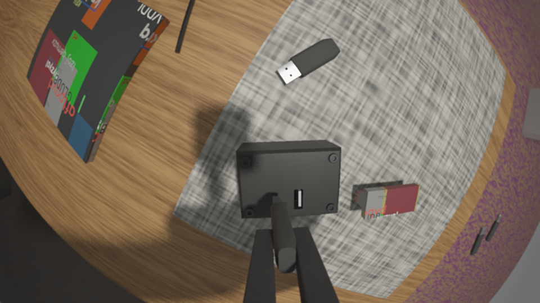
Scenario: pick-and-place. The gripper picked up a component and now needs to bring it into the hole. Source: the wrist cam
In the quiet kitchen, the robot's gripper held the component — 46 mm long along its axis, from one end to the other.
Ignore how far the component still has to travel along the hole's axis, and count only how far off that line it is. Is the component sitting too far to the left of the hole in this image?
Yes

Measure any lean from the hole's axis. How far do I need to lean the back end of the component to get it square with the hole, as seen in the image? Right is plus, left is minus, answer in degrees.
-1.8°
